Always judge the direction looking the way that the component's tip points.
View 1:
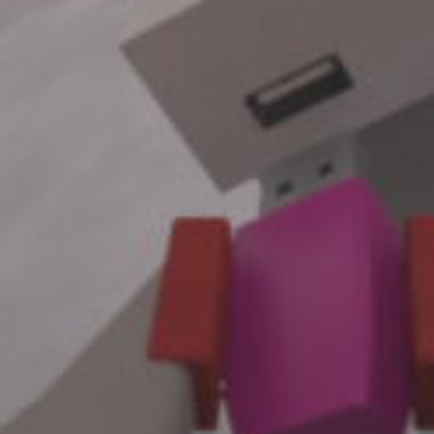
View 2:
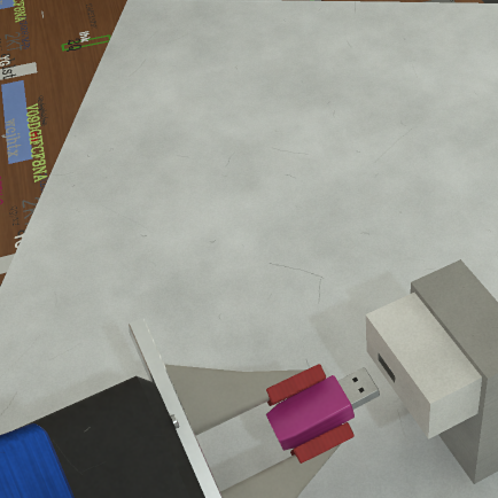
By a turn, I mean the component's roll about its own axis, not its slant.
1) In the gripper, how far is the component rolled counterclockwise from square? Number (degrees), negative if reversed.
29
